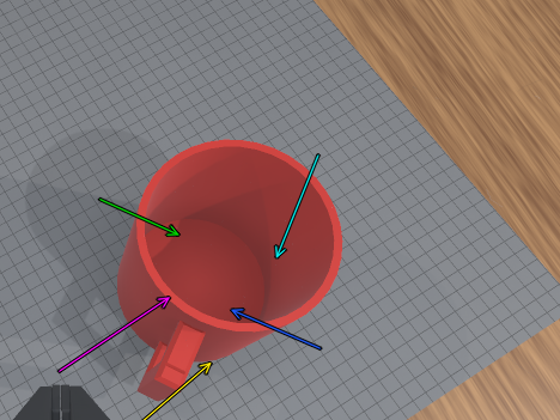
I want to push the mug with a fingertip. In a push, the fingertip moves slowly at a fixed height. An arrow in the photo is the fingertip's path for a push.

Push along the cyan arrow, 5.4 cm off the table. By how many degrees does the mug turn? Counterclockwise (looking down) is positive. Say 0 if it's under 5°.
-40
